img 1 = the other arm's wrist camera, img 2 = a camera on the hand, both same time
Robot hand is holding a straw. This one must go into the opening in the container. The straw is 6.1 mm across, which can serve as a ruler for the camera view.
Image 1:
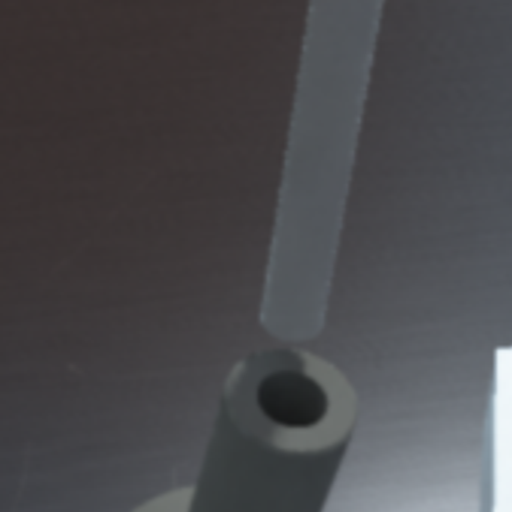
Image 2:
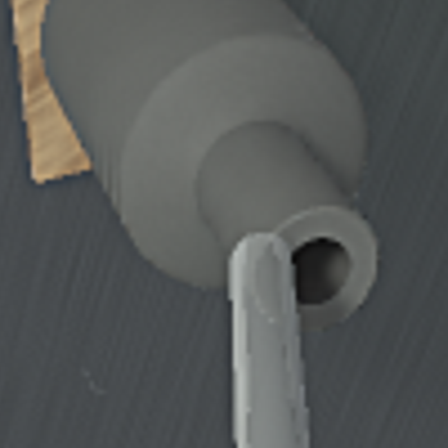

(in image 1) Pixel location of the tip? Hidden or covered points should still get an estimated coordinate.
(291, 321)
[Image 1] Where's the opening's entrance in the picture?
(292, 399)
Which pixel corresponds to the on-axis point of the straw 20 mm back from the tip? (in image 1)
(319, 155)
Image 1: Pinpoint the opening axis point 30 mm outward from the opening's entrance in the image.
(364, 190)
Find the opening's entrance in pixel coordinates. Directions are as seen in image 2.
(316, 271)
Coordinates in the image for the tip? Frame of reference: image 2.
(261, 262)
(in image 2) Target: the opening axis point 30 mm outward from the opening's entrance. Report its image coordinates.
(392, 379)
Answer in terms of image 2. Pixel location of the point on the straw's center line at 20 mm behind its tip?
(265, 328)
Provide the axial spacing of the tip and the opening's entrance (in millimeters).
3.2
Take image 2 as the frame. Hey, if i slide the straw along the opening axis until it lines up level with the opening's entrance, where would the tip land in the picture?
(254, 252)
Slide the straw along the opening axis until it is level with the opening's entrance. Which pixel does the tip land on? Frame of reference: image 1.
(284, 341)
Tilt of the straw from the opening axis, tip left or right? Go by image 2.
right
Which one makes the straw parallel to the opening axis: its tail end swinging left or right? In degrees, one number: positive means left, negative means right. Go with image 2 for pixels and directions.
-11
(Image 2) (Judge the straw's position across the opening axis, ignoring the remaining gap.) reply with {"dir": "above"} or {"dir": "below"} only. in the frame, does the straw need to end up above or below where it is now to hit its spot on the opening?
{"dir": "below"}
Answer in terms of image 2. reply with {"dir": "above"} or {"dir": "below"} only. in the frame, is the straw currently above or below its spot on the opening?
{"dir": "above"}
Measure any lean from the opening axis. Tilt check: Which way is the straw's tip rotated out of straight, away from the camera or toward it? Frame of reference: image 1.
The tip is rotated 9° toward the camera.
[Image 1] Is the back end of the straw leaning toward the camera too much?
No
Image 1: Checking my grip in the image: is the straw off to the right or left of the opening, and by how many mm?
Left, 2.5 mm
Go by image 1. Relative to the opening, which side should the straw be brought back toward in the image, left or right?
Right
